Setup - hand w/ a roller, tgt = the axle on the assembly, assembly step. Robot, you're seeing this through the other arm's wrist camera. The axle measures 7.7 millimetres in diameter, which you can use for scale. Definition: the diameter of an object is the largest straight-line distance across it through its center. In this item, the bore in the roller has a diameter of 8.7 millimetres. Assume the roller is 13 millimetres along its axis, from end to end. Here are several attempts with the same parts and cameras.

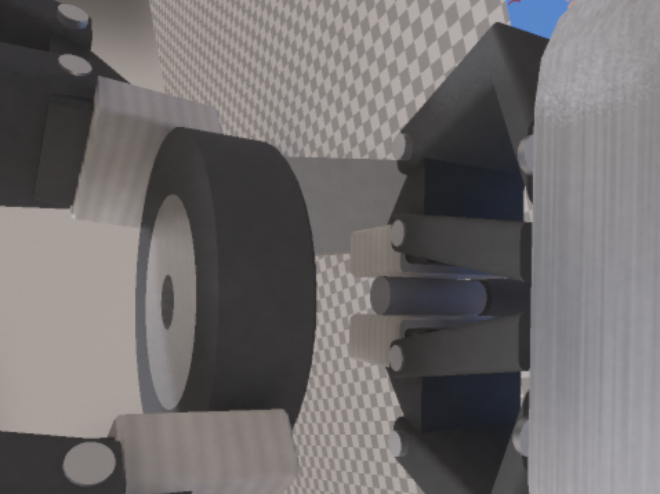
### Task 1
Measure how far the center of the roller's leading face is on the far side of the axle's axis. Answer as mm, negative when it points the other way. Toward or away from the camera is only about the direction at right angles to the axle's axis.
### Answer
-0.9

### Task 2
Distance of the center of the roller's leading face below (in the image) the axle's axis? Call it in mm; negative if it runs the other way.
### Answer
2.1

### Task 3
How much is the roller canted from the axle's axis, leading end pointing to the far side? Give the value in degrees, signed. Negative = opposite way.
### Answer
0.0

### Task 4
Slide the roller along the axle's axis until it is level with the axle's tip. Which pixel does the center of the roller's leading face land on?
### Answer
(382, 306)

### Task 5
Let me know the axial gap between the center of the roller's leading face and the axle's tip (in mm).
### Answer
26.2

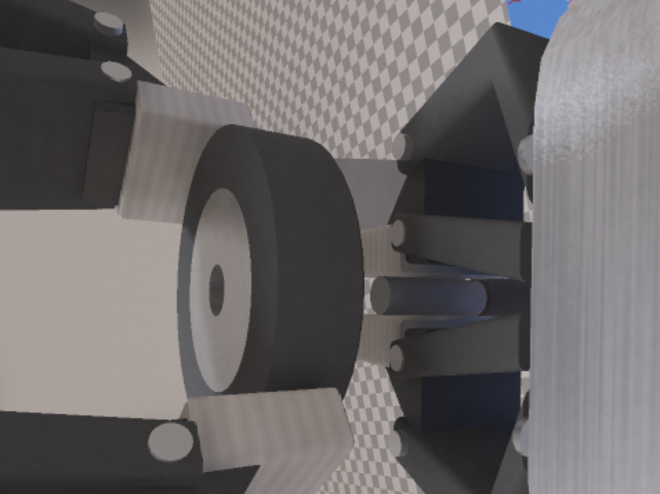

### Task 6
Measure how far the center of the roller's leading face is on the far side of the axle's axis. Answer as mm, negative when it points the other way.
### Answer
0.0

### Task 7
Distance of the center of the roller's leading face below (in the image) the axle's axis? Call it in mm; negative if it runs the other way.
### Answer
0.0

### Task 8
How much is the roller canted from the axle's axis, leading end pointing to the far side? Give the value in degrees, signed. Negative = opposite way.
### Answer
0.0

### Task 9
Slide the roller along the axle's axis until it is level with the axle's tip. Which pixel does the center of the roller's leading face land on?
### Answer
(379, 295)

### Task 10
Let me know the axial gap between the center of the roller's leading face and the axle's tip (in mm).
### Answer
18.3

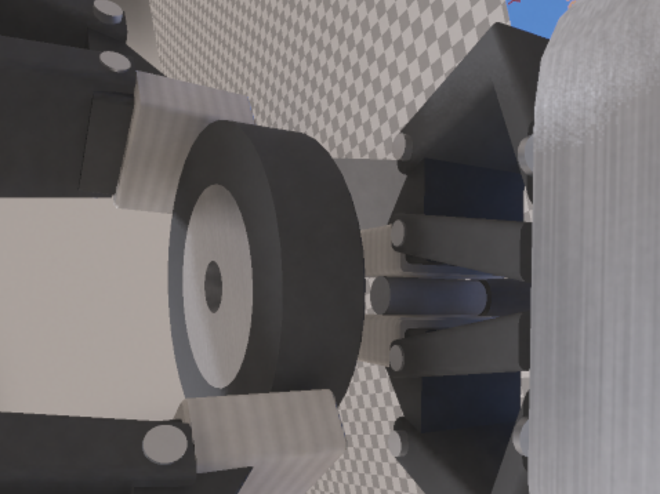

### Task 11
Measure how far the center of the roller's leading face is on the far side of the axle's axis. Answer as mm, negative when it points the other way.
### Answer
0.9

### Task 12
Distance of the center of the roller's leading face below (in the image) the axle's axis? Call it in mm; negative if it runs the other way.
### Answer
-1.1

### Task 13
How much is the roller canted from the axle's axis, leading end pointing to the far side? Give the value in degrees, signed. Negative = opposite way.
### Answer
2.7

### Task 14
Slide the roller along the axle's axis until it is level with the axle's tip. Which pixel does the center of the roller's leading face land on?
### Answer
(377, 289)

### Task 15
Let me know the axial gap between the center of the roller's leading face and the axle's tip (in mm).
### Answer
18.8
